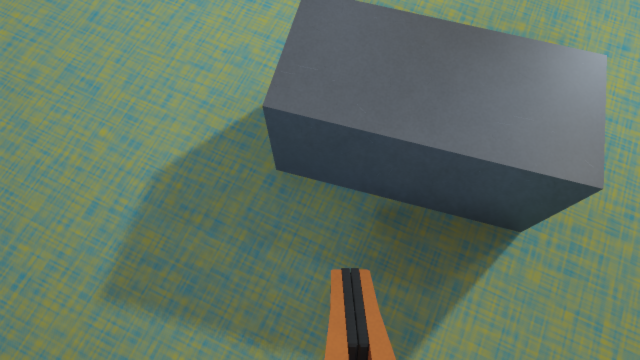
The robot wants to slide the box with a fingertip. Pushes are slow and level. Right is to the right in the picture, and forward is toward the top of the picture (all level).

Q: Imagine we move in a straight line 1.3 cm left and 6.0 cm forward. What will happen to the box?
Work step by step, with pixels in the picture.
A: The push goes from (349, 279) to (307, 94).
In the picture, it goes mostly up.
The center of mass is at (420, 119). Projected to the push's height, it's at (427, 105).
The push's line passes left of the center of mass.
Pushing up, left of the center of mass, turns it clockwise.
Answer: It slides, and turns clockwise by about 20° (seen from above).

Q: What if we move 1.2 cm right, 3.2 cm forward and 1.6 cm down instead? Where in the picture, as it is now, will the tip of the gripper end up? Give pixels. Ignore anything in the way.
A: (378, 190)

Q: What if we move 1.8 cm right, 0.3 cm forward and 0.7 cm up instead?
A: (417, 266)

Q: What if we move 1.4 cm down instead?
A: (345, 285)

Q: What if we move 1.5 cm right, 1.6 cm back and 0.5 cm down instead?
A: (401, 338)
